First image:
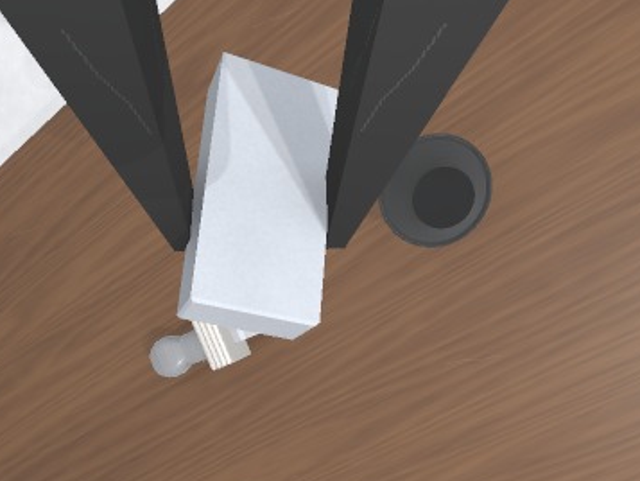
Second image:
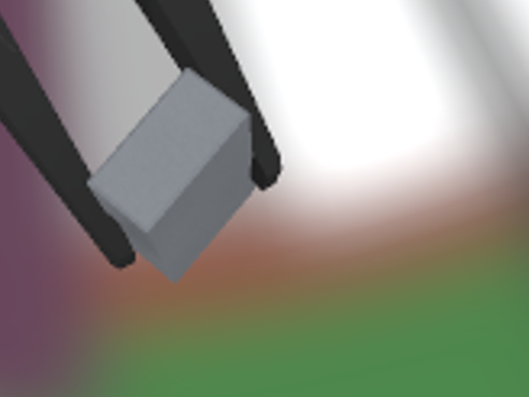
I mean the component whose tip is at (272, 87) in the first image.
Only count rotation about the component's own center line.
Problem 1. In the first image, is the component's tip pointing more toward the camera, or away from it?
Away

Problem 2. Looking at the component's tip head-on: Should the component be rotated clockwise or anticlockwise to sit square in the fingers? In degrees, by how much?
19° clockwise
